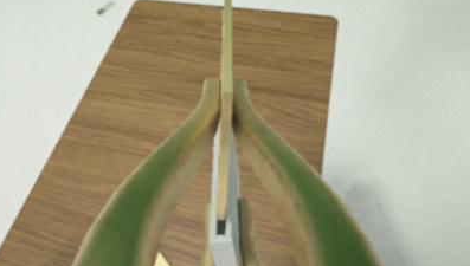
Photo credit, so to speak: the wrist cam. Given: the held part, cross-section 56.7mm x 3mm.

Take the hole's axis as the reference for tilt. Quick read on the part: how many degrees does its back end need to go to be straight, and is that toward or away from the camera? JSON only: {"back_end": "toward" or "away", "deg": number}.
{"back_end": "away", "deg": 7}
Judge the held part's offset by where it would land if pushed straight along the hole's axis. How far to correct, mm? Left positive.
1.1 mm
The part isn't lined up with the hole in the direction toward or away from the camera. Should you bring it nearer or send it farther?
Nearer
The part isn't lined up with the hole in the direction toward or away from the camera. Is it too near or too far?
Too far
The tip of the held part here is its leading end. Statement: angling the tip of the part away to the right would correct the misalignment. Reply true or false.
true
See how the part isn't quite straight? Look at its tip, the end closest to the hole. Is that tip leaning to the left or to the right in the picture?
Left
